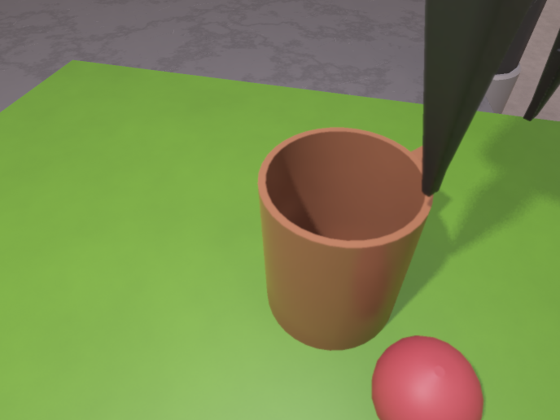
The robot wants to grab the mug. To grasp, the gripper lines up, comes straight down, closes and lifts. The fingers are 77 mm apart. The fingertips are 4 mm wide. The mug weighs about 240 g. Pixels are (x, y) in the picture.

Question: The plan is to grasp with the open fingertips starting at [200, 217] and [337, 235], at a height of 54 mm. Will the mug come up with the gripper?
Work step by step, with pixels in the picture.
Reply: Way in: clear.
The fingers overlap it by 42 mm from their tips.
Width at the pads: 3 mm
Once gripped, the pads press on it head-on.
Weight: about 240 g
Center of mass: [343, 244], 43 mm horizontally from the middle of where it's gripped
The pads can hold that.
Answer: Yes.
